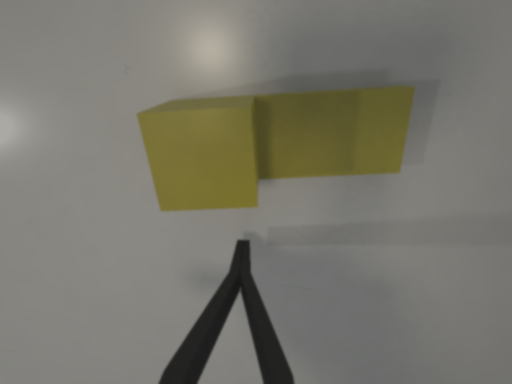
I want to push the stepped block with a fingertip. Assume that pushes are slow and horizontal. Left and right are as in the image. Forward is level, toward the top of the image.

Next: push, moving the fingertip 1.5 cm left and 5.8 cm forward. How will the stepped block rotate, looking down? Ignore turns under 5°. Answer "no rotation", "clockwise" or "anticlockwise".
clockwise

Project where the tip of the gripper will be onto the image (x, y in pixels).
(215, 165)

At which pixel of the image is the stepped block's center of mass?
(247, 144)

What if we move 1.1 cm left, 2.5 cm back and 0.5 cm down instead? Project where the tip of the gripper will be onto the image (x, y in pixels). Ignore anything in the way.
(228, 272)

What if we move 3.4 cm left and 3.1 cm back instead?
(197, 283)

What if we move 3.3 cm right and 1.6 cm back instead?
(292, 269)

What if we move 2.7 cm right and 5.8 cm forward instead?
(289, 165)
